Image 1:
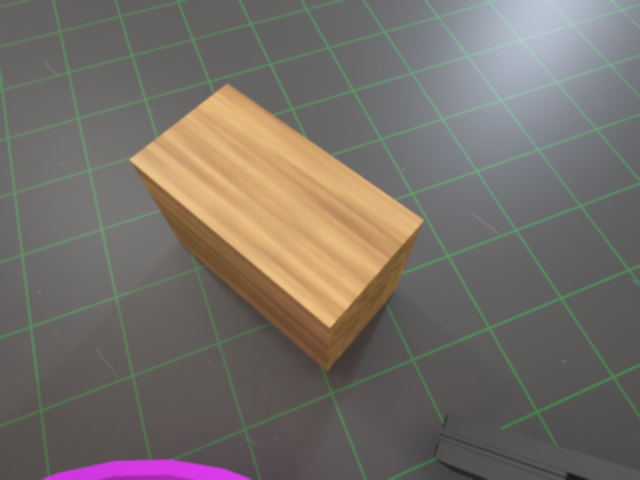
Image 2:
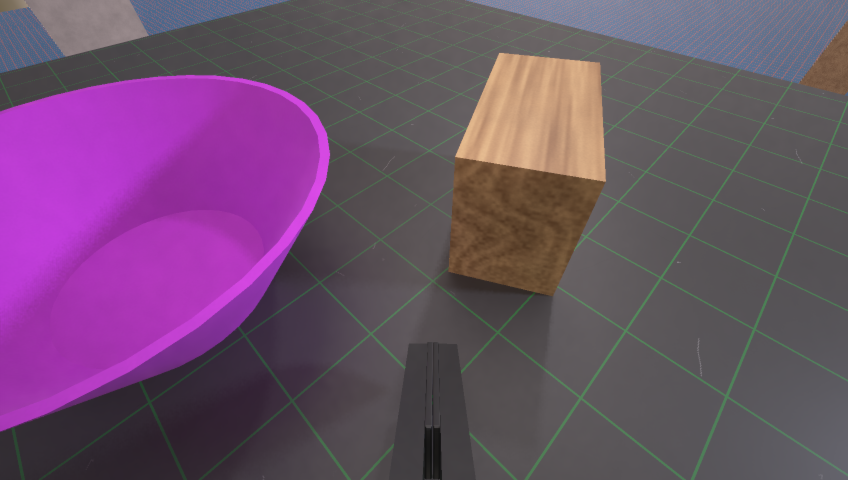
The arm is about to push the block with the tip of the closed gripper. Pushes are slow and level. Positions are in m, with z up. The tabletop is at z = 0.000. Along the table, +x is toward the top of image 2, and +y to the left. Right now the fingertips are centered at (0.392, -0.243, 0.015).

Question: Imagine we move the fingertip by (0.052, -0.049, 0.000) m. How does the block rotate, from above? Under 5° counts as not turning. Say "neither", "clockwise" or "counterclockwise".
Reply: counterclockwise
